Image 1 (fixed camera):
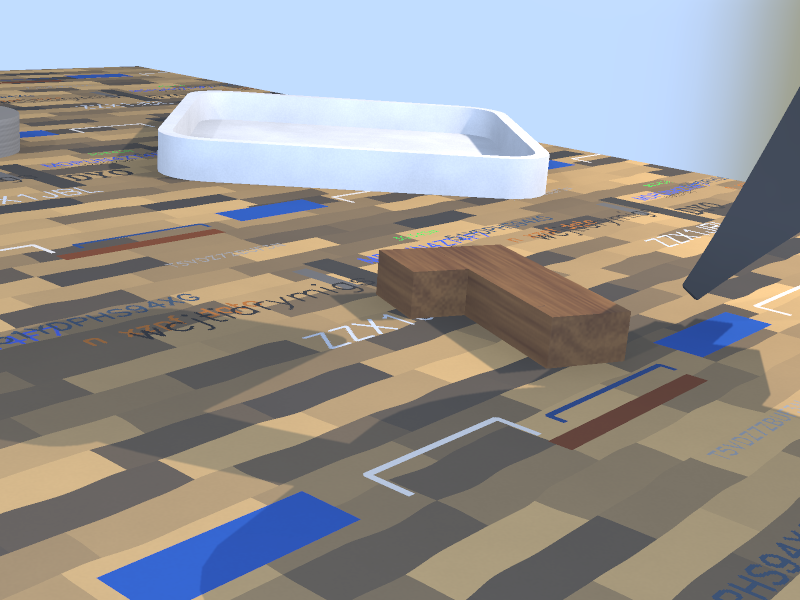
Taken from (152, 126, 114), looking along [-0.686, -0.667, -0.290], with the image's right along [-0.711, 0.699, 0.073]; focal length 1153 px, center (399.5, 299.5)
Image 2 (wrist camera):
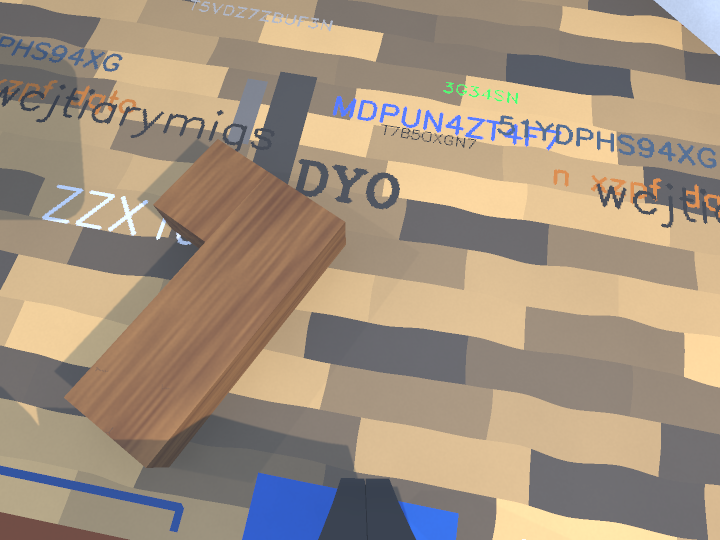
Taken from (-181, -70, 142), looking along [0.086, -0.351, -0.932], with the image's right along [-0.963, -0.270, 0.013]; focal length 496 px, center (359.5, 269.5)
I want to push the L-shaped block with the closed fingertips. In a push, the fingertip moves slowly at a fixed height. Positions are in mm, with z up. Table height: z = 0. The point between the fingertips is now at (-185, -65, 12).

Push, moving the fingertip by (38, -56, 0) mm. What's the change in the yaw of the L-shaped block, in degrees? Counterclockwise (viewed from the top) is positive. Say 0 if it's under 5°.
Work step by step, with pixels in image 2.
The push goes from (364, 488) to (287, 244).
In image 2, it goes mostly up.
The center of mass is at (221, 288). Projected to the push's height, it's at (217, 283).
The push's line passes right of the center of mass.
Pushing up, right of the center of mass, turns it counterclockwise.
Answer: 20

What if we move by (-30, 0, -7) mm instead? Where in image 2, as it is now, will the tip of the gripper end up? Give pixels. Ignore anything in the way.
(481, 523)

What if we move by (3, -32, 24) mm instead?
(393, 336)

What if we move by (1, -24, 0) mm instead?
(383, 390)
